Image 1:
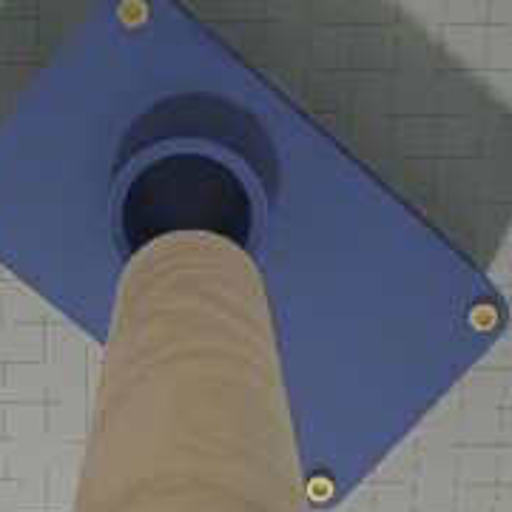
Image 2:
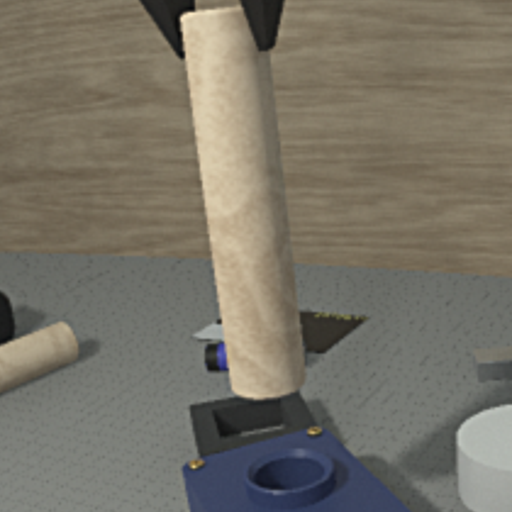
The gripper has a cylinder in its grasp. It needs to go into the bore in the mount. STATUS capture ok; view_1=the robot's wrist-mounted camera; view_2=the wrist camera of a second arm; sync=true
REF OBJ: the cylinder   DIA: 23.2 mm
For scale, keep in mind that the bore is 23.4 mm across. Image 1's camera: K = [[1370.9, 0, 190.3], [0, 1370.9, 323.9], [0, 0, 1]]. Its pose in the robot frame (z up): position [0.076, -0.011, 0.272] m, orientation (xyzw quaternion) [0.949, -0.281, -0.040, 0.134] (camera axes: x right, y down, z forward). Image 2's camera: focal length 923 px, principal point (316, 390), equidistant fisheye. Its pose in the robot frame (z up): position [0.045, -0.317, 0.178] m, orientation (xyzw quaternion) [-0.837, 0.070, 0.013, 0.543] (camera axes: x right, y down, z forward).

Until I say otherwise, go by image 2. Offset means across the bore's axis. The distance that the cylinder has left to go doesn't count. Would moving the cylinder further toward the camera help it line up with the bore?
No
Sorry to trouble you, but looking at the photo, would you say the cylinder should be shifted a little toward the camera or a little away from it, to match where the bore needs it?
away
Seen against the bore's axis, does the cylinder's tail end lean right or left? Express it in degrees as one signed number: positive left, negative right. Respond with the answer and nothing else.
0
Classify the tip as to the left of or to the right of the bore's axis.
left
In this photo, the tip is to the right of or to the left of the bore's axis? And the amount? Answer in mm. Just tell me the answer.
left, 3 mm
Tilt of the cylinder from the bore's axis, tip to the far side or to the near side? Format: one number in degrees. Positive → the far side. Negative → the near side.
0
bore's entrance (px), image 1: (186, 220)
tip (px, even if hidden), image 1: (190, 300)
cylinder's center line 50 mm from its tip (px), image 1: (190, 409)
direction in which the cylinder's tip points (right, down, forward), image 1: [0.00, -0.28, 0.96]
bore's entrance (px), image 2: (288, 468)
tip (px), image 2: (269, 385)
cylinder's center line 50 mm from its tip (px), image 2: (248, 227)
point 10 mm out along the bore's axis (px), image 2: (285, 441)
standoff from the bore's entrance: 33 mm
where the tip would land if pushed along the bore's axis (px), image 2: (281, 477)
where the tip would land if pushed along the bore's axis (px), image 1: (190, 253)
